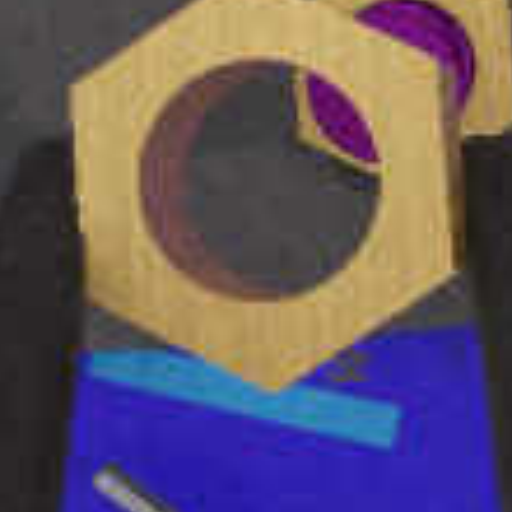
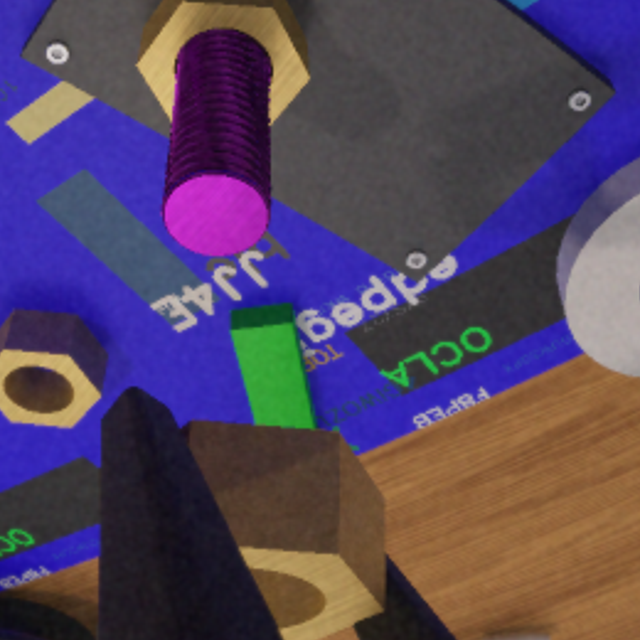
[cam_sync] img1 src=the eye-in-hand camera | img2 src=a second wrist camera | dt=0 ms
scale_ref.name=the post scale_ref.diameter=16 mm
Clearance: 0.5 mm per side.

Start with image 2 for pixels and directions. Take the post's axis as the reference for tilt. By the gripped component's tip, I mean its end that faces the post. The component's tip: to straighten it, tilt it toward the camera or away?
Away, by 7°.
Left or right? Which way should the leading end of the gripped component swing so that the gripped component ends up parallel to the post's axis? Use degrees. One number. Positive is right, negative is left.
0
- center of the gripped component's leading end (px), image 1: [292, 180]
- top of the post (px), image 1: [385, 87]
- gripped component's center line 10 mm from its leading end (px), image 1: [267, 180]
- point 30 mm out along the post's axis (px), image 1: [365, 109]
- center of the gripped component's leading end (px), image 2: [251, 485]
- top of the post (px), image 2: [215, 216]
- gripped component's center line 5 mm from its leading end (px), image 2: [248, 526]
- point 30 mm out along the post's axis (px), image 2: [204, 376]
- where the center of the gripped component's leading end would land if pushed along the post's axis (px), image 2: [259, 214]
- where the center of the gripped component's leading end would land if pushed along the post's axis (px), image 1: [340, 131]
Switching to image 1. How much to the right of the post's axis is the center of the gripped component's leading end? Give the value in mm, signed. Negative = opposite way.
-4.4
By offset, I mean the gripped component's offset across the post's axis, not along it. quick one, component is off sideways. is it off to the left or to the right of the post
to the left
